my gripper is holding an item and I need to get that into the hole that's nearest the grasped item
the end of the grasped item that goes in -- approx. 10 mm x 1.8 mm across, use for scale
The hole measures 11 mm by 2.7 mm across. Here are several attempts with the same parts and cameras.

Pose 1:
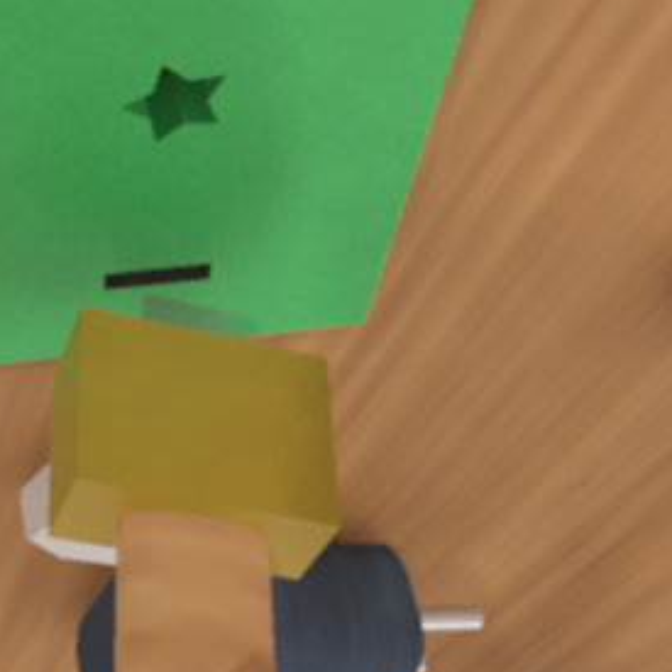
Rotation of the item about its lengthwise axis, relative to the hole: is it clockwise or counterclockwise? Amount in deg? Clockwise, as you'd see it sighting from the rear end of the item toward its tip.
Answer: clockwise, 15°
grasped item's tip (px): (188, 308)
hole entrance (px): (157, 276)
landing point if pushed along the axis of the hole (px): (182, 279)
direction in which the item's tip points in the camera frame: [-0.01, -0.85, 0.53]

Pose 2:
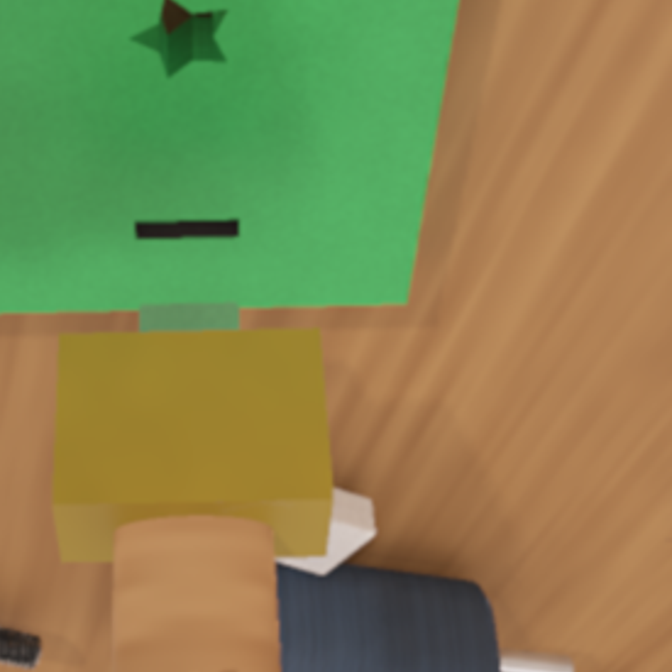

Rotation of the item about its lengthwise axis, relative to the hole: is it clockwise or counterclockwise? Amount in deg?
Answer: 0°
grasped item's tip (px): (188, 308)
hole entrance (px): (187, 229)
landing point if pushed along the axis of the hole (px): (187, 229)
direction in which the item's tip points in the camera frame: [-0.01, -0.85, 0.53]

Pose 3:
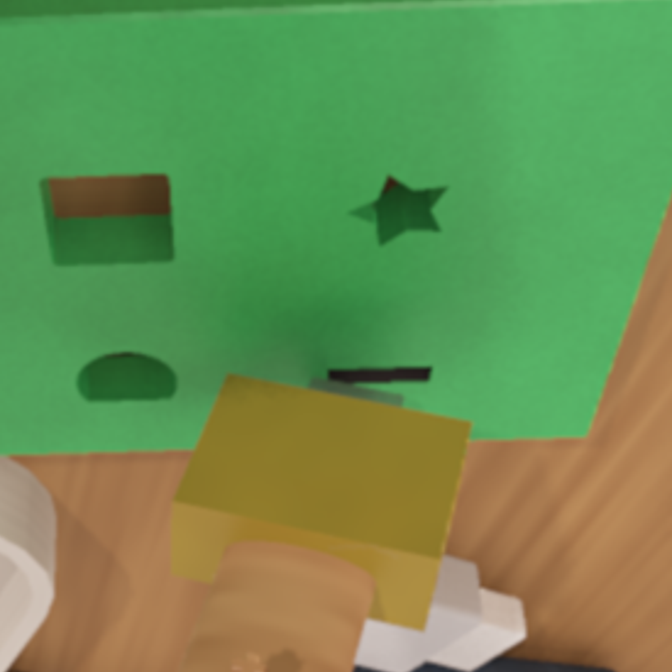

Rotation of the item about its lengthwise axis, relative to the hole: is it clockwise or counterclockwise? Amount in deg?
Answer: clockwise, 1°
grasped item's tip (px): (357, 391)
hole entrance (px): (379, 375)
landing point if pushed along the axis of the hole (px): (356, 378)
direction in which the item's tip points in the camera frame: [0.29, -0.68, 0.67]

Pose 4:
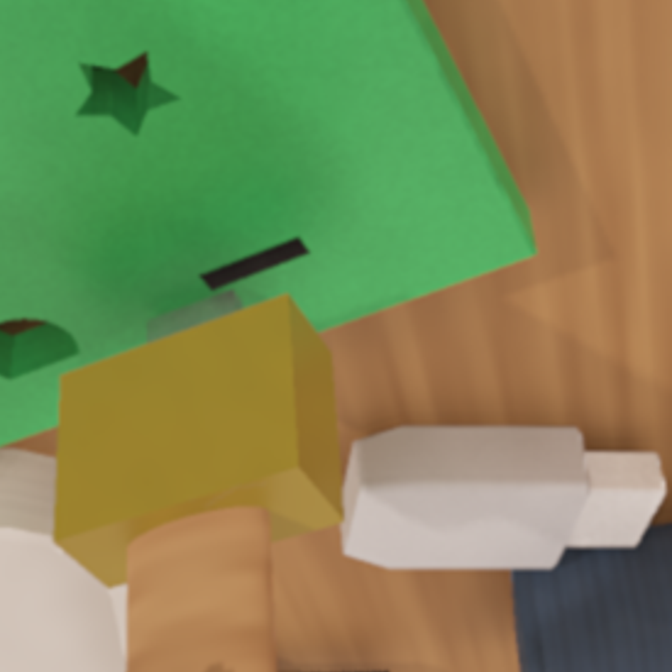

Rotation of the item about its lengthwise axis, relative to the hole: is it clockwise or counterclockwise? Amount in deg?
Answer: clockwise, 1°
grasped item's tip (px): (194, 309)
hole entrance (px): (254, 264)
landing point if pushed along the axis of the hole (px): (193, 302)
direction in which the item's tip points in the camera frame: [0.00, -0.85, 0.53]
